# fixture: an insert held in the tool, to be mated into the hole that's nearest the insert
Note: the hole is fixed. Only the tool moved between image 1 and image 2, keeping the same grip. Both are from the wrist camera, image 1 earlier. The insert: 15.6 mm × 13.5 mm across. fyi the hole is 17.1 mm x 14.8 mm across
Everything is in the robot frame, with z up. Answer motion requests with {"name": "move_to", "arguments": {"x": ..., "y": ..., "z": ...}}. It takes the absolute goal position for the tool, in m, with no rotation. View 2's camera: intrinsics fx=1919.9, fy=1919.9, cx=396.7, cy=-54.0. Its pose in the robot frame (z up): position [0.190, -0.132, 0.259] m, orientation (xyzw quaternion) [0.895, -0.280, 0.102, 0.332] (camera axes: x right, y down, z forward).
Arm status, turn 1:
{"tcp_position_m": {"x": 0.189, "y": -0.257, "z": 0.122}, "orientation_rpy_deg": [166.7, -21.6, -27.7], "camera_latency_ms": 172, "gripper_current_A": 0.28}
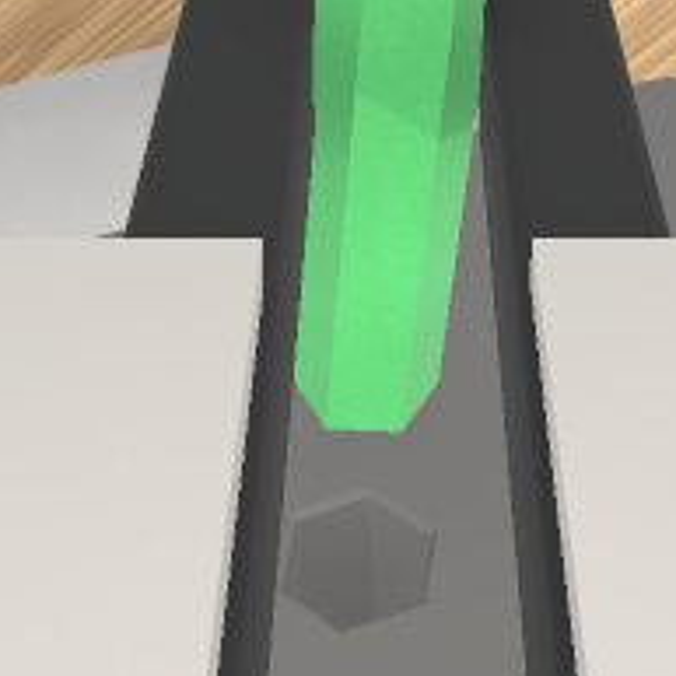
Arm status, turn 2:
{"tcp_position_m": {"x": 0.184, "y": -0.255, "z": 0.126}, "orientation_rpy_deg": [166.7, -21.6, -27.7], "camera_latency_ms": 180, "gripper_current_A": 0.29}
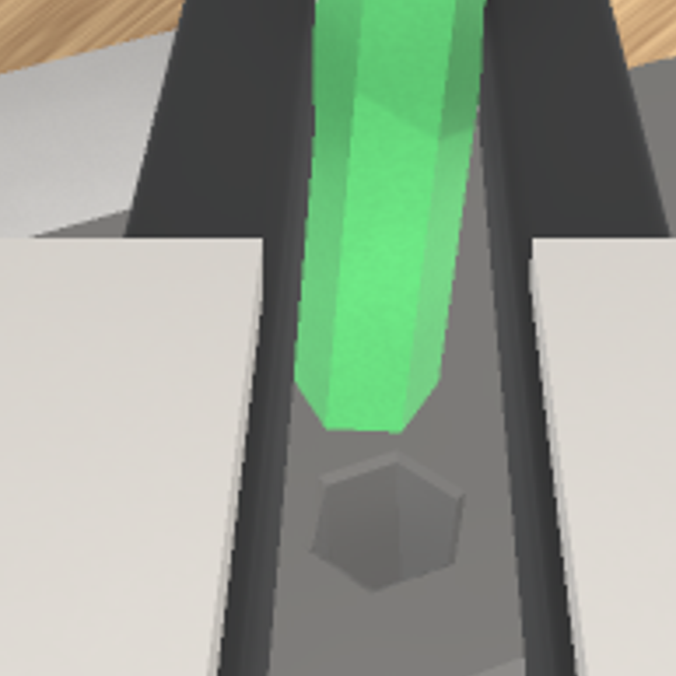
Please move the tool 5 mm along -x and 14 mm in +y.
{"name": "move_to", "arguments": {"x": 0.179, "y": -0.241, "z": 0.126}}
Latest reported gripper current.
0.29 A
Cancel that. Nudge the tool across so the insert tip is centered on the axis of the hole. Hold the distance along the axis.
{"name": "move_to", "arguments": {"x": 0.184, "y": -0.255, "z": 0.130}}
